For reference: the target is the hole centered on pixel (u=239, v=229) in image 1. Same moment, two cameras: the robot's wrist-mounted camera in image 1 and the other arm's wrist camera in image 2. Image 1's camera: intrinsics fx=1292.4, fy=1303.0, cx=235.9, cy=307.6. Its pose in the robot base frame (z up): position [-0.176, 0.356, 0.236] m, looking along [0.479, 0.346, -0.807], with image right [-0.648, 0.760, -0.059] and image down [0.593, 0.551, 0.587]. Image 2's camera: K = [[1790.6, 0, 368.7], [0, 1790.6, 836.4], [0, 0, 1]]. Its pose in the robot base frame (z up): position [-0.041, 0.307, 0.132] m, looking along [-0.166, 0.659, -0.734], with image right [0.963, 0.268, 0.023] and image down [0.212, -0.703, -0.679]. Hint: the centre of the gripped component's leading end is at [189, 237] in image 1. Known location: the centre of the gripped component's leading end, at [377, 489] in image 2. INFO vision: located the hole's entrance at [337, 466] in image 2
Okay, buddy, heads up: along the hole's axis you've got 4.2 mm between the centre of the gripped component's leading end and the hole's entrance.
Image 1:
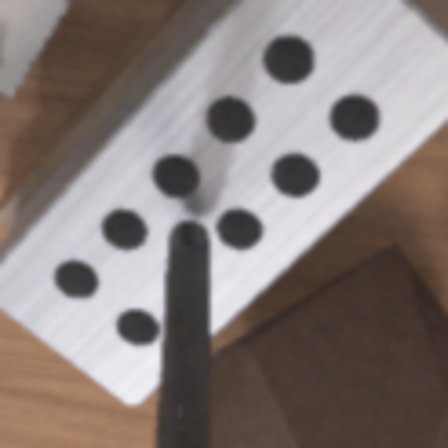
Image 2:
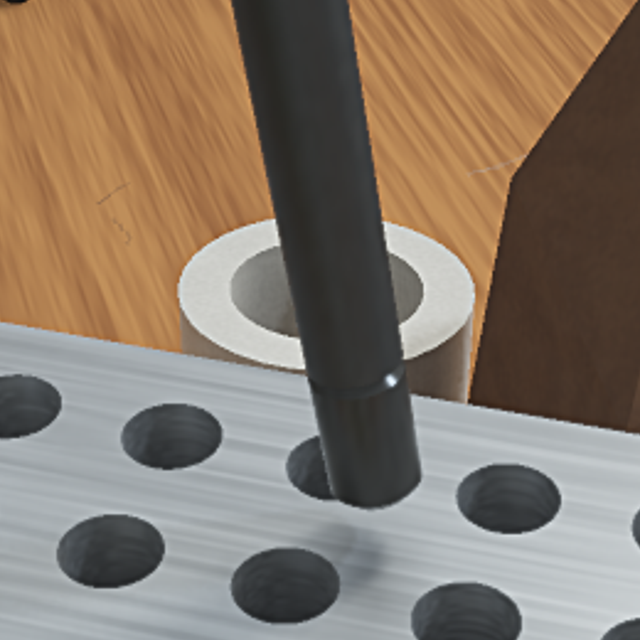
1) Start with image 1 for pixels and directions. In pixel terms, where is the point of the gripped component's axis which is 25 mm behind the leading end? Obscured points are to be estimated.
[187, 302]
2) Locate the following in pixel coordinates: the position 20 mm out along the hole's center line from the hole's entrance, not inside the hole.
[224, 288]
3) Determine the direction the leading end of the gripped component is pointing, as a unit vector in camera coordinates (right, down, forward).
[-0.02, -0.46, 0.89]
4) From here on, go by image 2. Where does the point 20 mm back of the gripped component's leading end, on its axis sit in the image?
[336, 262]
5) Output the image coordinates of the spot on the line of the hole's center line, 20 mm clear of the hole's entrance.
[333, 260]
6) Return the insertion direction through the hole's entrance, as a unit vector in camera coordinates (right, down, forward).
[0.00, 0.61, 0.79]
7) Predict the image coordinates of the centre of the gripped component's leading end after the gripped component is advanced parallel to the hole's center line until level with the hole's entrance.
[377, 529]
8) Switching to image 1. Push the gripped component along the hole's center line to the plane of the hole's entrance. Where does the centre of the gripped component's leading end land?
[192, 225]
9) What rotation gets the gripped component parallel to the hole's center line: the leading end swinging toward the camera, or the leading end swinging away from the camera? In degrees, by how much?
Toward, 8°
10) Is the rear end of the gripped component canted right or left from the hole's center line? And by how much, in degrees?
Right, 7°
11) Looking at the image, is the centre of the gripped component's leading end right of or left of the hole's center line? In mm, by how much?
Left, 8.2 mm
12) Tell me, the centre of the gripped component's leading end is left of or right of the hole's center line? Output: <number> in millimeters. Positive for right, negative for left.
-8.2
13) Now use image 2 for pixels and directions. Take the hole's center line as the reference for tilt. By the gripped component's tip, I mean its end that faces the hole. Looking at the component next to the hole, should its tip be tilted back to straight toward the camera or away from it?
Its tip should be tilted back away from the camera.
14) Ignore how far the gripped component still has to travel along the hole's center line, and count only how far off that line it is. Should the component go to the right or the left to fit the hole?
It should go to the left.
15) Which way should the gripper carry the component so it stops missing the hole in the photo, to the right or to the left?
It should carry it to the left.
